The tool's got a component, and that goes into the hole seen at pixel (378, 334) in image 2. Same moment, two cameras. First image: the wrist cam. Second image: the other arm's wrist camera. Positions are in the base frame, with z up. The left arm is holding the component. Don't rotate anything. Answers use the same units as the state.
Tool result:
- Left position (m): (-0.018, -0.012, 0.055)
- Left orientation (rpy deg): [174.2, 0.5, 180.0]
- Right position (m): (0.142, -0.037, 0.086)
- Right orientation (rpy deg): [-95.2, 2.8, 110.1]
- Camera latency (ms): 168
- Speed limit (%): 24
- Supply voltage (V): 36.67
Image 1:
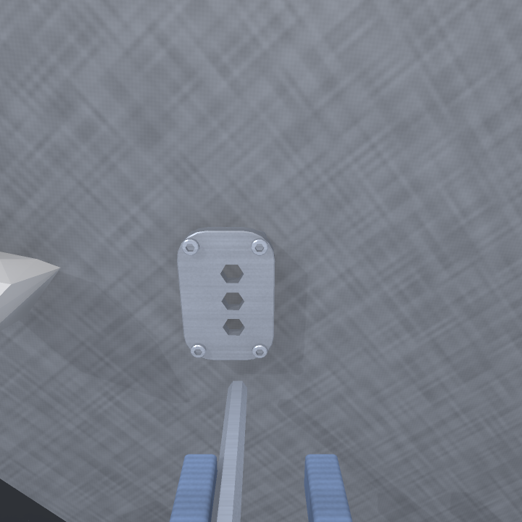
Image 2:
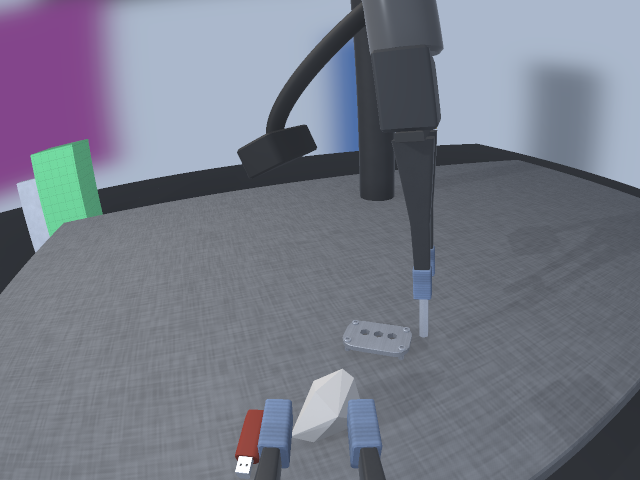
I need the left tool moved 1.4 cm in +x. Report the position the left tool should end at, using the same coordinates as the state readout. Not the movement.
(-0.004, -0.012, 0.055)
